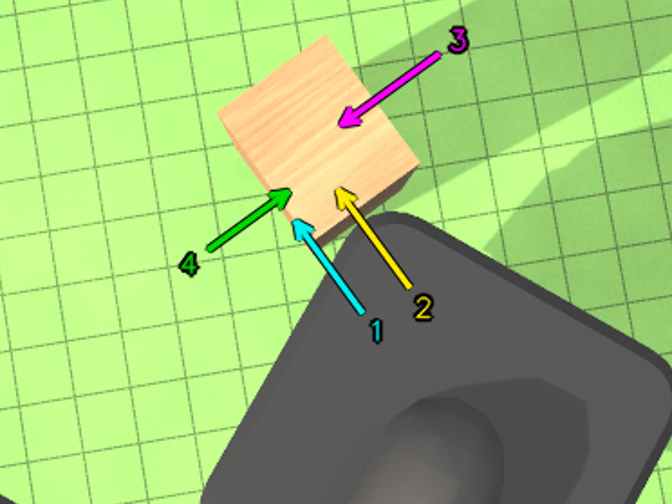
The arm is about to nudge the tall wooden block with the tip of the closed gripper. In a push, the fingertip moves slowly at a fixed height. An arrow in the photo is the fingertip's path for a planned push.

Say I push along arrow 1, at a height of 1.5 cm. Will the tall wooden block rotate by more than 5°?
Yes.
